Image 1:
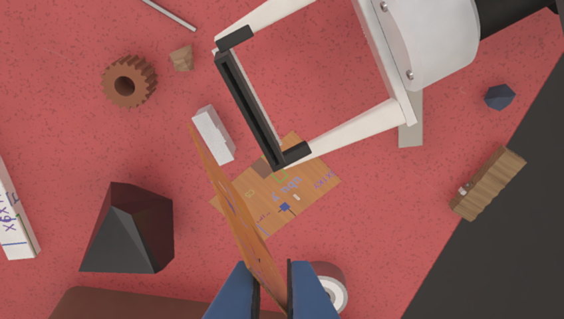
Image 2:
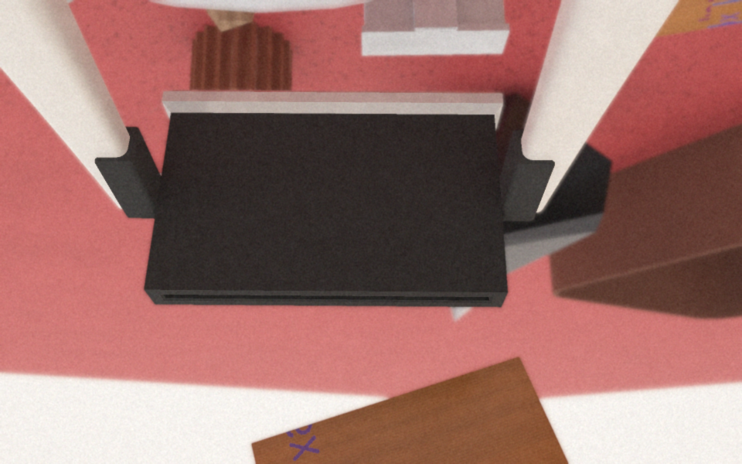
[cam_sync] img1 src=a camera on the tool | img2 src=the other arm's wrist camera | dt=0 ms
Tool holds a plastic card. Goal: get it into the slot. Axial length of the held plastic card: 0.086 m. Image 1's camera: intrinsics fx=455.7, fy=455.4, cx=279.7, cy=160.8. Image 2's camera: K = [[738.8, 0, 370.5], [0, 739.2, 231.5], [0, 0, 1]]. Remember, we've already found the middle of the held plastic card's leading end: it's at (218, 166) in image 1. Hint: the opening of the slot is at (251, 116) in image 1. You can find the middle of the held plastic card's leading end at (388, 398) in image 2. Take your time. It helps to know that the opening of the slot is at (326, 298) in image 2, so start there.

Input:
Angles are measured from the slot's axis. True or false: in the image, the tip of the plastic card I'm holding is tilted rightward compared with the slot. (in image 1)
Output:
False
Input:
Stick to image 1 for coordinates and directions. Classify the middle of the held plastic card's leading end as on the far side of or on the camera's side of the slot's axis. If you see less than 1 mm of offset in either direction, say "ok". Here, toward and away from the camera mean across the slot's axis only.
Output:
far side
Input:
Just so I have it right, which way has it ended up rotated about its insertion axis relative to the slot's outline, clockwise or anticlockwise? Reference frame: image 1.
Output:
Anticlockwise
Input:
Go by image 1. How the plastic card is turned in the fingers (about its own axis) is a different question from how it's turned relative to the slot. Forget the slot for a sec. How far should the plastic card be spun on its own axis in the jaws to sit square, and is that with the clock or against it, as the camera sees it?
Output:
25 degrees with the clock
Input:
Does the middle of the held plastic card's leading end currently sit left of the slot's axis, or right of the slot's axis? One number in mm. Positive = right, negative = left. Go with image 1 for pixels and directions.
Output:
-16.7
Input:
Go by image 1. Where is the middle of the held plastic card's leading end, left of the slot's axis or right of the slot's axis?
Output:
left
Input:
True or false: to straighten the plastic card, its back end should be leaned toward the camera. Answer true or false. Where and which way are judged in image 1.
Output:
true
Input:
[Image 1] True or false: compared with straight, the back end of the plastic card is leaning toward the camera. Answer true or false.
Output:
false
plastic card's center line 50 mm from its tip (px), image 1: (251, 237)
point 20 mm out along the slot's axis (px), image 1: (254, 127)
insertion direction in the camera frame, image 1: [-0.11, -0.34, 0.93]
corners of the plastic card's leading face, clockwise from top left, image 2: (257, 440), (512, 357), (512, 359), (258, 441)
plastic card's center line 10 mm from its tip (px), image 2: (405, 448)
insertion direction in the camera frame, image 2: [0.01, -0.90, 0.44]
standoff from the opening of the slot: 11.3 mm
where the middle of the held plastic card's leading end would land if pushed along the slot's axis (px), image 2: (388, 341)
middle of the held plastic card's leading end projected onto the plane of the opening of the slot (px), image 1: (218, 158)
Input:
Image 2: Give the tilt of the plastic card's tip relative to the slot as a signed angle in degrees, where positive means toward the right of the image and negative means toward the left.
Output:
-18°
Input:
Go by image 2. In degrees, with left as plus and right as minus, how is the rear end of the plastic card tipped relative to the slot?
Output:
-18°
